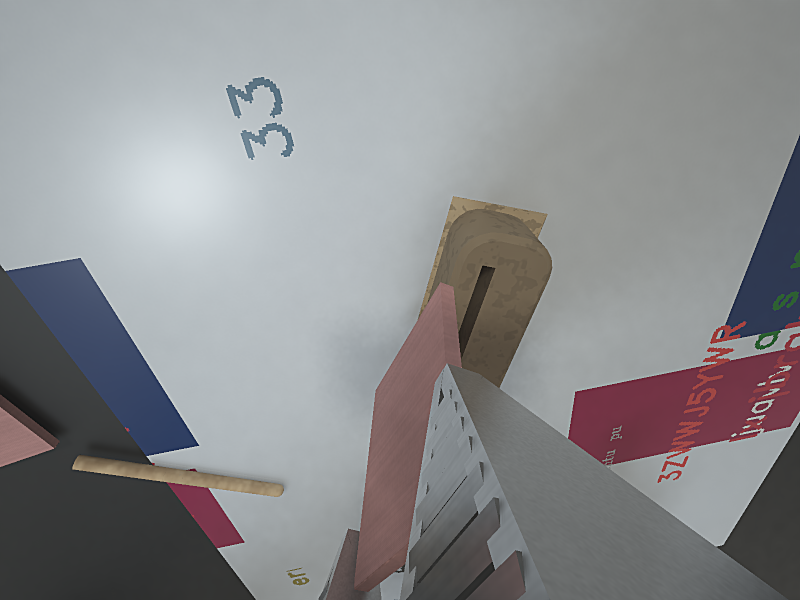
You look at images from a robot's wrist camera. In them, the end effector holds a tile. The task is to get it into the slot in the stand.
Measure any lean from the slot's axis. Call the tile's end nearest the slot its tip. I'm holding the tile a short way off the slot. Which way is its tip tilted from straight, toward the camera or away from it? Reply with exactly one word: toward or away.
toward
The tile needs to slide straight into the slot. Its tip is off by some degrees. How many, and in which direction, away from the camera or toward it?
10 degrees, toward the camera.
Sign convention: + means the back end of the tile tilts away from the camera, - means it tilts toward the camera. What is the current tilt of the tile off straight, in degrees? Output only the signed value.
+10
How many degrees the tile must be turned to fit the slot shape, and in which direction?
10° counterclockwise
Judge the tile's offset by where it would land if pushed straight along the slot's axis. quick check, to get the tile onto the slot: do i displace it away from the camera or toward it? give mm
away from the camera, 6.3 mm
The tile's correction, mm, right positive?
14.0 mm
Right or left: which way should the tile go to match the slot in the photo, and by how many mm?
Right, 14.0 mm
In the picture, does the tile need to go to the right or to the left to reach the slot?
It needs to go to the right.
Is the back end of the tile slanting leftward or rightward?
It slants leftward.
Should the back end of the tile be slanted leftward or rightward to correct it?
It should be slanted rightward.
